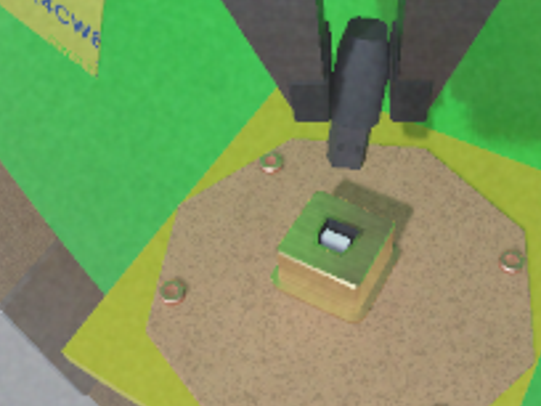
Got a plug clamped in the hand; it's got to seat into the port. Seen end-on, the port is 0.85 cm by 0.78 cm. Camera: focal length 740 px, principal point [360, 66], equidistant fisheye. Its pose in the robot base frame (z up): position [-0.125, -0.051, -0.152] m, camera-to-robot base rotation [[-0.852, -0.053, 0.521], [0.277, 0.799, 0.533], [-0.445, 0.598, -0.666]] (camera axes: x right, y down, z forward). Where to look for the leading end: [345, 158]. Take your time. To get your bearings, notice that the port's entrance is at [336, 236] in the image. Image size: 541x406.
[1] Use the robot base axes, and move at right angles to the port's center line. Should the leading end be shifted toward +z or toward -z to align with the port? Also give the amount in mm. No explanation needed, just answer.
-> 2 mm +z
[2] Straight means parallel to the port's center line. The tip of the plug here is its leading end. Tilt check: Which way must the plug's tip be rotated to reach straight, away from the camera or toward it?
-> The tip must be rotated 10° away from the camera.
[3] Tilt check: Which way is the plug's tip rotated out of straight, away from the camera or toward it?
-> The tip is rotated 10° toward the camera.
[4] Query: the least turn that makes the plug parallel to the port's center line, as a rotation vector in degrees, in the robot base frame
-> [-11, 4, 1]
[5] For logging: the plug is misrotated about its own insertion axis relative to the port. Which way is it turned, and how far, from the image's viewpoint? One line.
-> counterclockwise 26 degrees
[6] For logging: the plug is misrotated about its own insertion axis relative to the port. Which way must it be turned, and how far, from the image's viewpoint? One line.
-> clockwise 26 degrees
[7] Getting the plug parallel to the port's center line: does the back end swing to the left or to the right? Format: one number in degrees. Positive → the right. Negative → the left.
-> -6
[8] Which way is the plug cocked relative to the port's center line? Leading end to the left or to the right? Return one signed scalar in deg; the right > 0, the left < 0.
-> -6
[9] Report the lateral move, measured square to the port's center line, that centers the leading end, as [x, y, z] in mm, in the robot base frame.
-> [1.1, -0.4, 1.5]
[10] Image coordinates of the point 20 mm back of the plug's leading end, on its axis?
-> [359, 78]
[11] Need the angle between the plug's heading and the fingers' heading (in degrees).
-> 28
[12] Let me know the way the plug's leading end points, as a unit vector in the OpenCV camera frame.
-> [-0.14, 0.83, 0.53]
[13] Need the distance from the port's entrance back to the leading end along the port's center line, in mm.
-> 28
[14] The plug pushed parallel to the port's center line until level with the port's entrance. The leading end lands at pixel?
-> [343, 233]
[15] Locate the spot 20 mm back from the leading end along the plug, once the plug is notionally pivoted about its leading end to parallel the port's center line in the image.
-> [347, 89]
